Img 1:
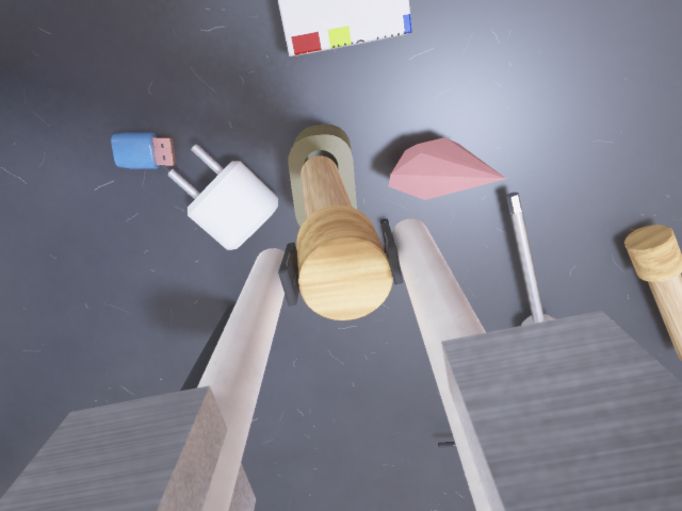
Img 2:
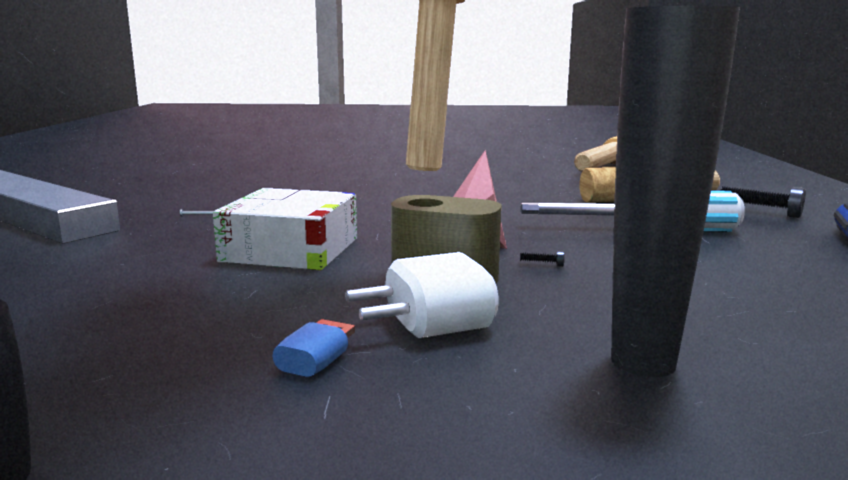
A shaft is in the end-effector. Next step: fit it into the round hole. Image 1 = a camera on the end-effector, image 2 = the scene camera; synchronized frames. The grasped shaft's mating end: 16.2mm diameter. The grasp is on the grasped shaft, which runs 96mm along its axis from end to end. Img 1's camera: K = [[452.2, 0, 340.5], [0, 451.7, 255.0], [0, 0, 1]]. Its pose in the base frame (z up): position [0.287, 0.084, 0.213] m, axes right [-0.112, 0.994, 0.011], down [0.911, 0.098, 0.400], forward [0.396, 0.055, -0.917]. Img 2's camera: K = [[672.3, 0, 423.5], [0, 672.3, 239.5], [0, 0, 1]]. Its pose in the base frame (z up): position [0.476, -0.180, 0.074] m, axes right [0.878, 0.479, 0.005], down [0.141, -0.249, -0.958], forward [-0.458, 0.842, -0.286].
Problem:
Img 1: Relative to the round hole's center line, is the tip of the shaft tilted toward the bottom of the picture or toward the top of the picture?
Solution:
Up
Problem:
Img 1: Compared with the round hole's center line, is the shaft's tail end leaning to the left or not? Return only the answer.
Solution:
No
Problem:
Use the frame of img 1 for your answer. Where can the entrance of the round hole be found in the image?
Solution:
(321, 167)
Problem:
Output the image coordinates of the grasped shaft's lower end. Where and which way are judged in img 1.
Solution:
(319, 173)
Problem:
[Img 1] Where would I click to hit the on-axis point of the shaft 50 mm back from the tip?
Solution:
(329, 214)
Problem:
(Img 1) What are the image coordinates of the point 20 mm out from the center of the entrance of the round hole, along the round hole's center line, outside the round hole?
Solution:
(319, 178)
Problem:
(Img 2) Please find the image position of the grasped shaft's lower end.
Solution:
(423, 169)
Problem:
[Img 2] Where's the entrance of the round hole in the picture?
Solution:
(425, 202)
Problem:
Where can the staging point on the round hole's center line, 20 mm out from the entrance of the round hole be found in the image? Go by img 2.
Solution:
(425, 159)
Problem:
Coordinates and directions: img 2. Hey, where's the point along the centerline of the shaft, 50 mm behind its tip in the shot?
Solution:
(433, 54)
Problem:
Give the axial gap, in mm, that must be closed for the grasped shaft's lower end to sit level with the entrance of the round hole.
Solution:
15.4 mm
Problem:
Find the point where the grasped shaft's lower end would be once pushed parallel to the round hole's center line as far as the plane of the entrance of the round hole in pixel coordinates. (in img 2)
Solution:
(423, 202)
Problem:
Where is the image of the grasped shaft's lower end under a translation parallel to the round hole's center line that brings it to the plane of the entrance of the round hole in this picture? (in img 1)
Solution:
(320, 165)
